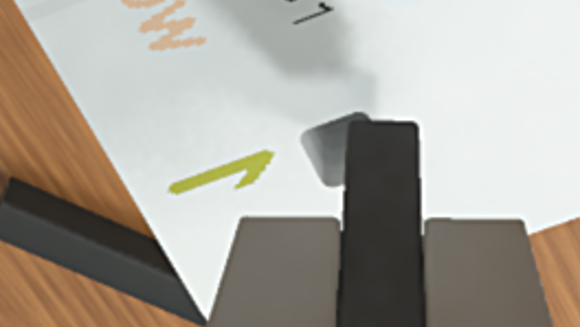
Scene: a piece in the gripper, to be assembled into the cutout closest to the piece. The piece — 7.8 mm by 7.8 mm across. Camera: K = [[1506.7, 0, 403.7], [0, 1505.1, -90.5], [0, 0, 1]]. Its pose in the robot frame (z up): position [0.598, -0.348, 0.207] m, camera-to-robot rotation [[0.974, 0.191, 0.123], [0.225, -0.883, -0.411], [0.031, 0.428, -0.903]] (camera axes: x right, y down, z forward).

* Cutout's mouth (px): [345, 150]
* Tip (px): [383, 151]
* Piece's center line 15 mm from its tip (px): [381, 235]
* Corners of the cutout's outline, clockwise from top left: [295, 133], [365, 108], [394, 166], [325, 191]
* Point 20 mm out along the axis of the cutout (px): [344, 264]
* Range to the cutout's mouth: 17.2 cm
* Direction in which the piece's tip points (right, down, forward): [-0.01, -0.40, 0.92]
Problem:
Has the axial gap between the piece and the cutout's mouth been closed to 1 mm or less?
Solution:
No
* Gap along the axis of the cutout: 7 mm
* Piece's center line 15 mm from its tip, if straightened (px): [385, 239]
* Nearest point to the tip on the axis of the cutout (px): [345, 188]
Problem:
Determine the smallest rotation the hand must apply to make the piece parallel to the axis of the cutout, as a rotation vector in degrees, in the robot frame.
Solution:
[1, 2, 0]
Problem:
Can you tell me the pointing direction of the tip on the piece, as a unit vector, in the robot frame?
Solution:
[0.03, -0.03, -1.00]
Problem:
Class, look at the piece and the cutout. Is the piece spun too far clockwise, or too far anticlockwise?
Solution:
clockwise
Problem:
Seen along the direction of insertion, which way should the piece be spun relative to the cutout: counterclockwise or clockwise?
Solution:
It should be spun counterclockwise.
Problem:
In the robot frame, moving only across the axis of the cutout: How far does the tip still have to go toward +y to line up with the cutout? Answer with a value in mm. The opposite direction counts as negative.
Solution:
-6
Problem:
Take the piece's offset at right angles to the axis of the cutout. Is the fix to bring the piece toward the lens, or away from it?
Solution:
Away from the lens, 5 mm.
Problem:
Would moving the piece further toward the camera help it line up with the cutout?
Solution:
No
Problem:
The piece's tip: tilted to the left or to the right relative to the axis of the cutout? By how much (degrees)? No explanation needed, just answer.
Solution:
1° right
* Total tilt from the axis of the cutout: 2°
